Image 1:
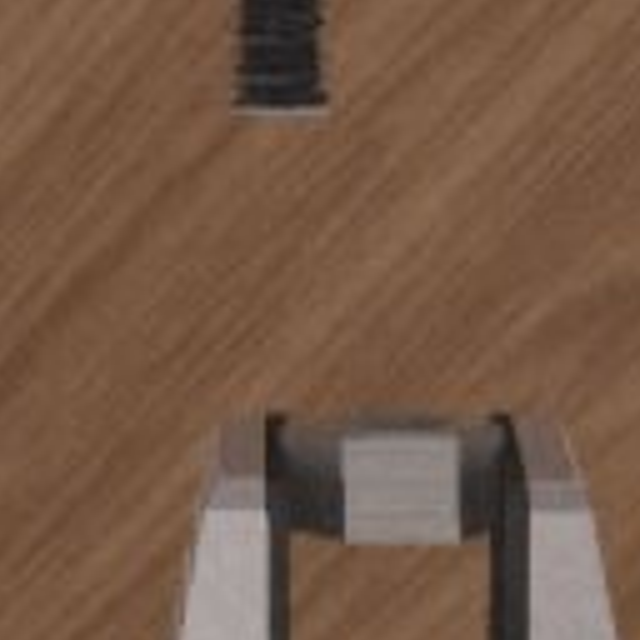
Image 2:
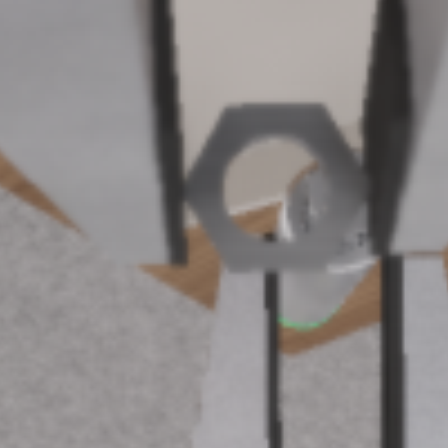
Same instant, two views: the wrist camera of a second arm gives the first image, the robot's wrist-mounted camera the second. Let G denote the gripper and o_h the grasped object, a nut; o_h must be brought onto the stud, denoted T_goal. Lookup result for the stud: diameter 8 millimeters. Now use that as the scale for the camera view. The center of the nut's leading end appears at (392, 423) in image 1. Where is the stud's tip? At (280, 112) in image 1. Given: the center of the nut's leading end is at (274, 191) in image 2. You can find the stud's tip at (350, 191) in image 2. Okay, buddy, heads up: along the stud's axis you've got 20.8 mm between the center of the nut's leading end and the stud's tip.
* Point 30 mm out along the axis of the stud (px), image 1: (283, 554)
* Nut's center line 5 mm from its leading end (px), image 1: (393, 499)
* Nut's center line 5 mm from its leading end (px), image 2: (275, 188)
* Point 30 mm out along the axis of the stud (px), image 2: (374, 142)
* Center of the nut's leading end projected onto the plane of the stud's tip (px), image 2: (268, 219)
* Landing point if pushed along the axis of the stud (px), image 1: (388, 114)

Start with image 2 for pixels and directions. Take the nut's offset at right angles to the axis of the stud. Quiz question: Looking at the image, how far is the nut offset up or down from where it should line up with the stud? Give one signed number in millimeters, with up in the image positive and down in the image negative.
-2.5 mm

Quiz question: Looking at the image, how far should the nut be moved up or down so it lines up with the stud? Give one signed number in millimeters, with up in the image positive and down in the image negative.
+2.5 mm

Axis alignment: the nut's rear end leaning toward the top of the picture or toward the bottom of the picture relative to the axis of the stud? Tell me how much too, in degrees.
Down, 5 deg

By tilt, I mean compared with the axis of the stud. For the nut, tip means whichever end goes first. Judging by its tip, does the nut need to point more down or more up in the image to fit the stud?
down

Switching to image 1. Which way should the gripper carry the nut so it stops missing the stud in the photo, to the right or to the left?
It should carry it to the left.

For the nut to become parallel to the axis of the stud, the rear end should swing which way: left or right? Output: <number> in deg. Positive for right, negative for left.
0
